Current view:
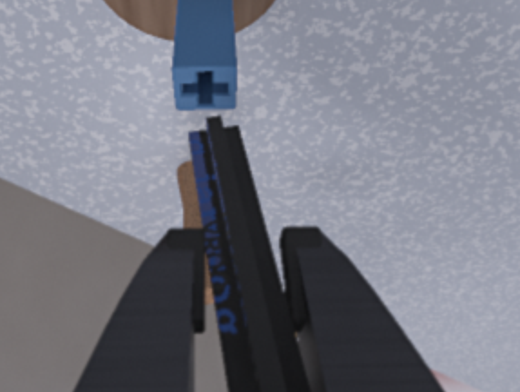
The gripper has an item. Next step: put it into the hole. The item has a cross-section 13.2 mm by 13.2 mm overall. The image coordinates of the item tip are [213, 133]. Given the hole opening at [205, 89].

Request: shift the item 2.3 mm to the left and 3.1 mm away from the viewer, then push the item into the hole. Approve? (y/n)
No. Swing the item's back end 9° to the left, pivoting on its leading end. Then make that move, and push it straight in.
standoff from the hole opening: 18.7 mm
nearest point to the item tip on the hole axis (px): [205, 140]
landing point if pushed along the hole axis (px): [212, 82]
